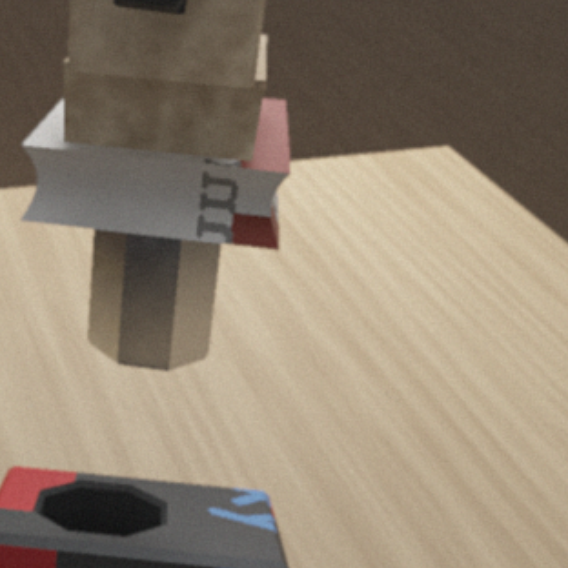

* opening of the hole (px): (101, 506)
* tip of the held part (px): (149, 340)
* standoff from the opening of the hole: 26.0 mm
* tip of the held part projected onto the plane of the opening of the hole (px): (134, 509)
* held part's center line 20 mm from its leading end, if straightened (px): (162, 204)
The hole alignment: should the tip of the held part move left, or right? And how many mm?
5.0 mm left
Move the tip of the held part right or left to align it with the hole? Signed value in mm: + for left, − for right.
+5.0
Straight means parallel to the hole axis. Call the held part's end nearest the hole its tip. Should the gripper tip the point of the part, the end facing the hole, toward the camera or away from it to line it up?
Toward the camera
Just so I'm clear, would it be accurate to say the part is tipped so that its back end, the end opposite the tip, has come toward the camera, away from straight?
Yes
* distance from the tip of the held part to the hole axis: 5.0 mm
